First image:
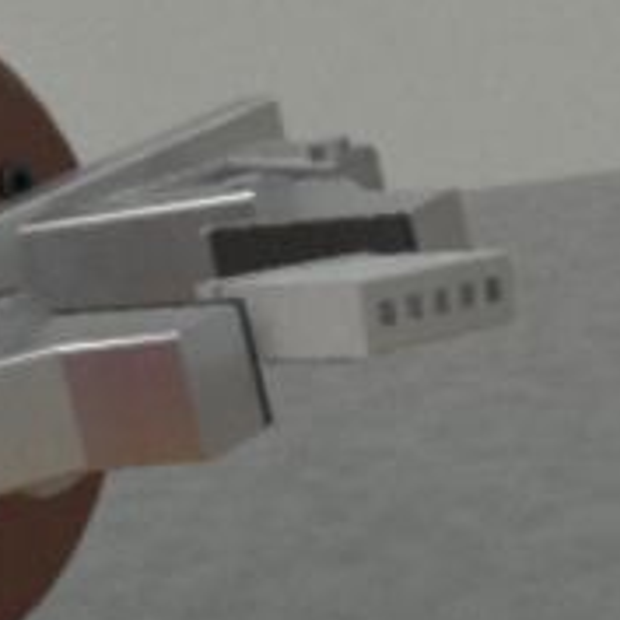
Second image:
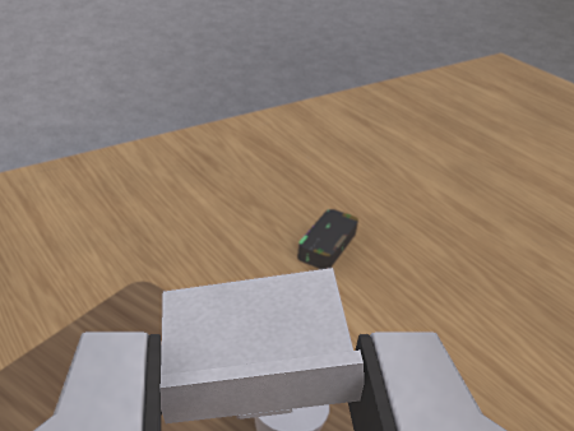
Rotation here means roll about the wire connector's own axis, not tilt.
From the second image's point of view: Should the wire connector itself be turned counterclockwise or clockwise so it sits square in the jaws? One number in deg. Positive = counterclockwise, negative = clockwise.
-10.9
